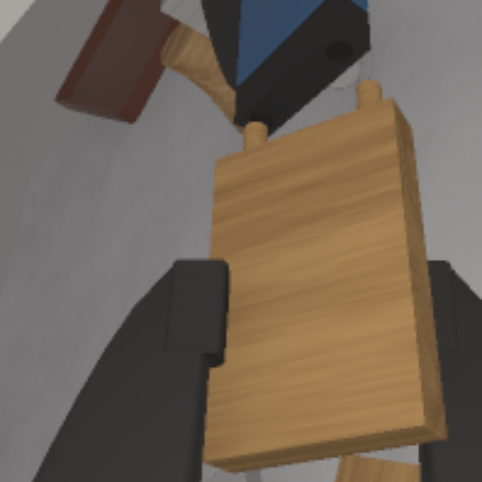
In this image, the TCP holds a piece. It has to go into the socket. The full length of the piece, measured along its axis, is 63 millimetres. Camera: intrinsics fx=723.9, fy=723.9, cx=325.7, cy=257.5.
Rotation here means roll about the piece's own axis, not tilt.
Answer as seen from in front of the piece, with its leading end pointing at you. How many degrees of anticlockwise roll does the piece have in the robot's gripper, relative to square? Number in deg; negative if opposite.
-27.8
